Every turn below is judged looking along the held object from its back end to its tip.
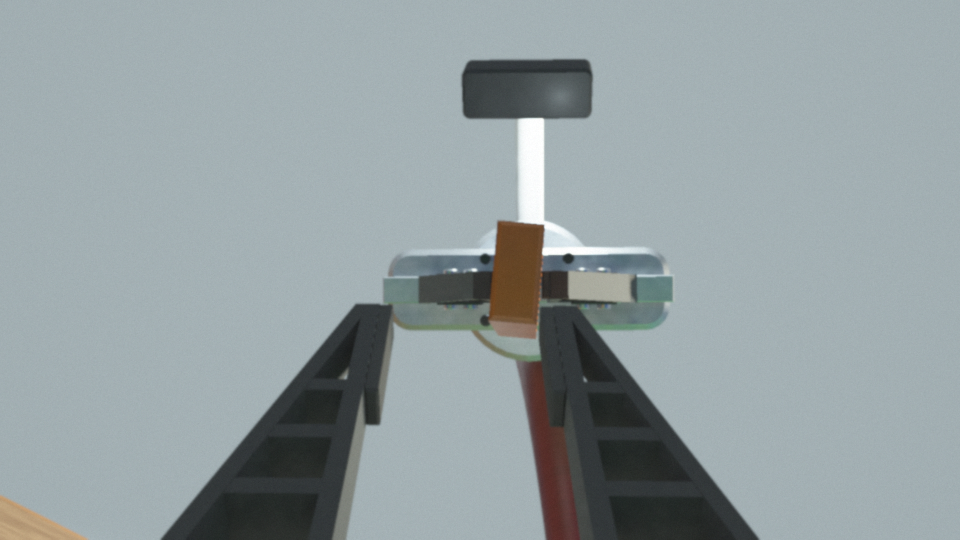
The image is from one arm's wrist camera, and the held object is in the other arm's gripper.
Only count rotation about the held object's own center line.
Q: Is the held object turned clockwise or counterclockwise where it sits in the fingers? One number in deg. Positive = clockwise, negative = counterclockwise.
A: -5
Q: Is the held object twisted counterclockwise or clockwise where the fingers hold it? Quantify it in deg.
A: Counterclockwise, 5°
